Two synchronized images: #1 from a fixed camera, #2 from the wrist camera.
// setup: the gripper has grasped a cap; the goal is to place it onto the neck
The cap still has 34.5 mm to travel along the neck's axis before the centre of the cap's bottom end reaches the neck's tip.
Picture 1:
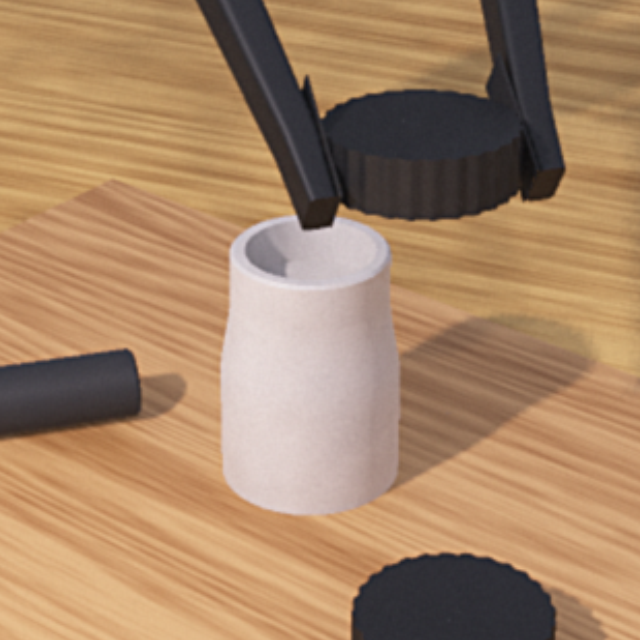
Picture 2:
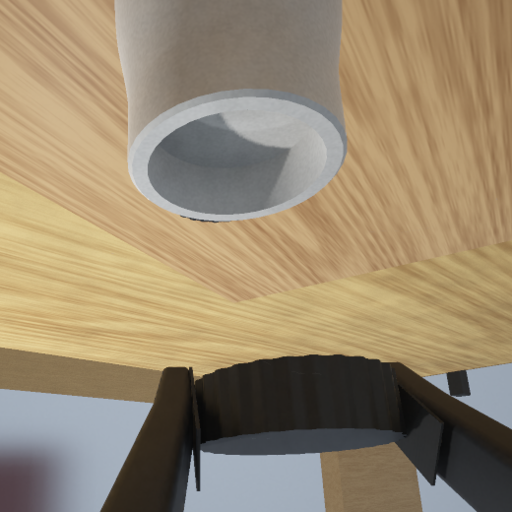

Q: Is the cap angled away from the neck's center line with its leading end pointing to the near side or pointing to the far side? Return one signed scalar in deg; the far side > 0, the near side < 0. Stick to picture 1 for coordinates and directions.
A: -3
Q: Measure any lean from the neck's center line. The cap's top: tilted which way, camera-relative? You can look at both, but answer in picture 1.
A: Away from the camera.
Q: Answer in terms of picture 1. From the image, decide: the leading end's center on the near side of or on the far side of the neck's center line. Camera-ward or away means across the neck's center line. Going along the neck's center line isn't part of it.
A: Near side
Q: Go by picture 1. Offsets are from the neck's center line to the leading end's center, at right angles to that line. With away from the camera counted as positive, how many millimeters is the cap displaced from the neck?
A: -31.5 mm
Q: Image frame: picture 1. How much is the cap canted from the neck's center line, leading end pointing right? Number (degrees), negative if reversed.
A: 1
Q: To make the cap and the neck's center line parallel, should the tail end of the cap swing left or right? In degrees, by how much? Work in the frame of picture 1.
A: Right, 1 degree
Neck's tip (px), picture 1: (310, 249)
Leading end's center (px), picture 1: (420, 181)
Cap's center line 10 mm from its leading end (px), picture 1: (421, 142)
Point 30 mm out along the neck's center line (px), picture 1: (310, 142)
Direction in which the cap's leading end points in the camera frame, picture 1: [0.00, 0.92, 0.40]
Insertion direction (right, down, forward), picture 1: [-0.01, 0.89, 0.45]
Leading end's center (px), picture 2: (290, 382)
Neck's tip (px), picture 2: (235, 170)
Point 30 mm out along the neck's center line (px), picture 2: (244, 320)
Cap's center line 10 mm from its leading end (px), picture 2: (294, 423)
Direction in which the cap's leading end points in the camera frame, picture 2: [-0.03, -0.94, 0.35]
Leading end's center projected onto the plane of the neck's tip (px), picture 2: (279, 253)
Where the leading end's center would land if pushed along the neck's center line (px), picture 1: (417, 309)
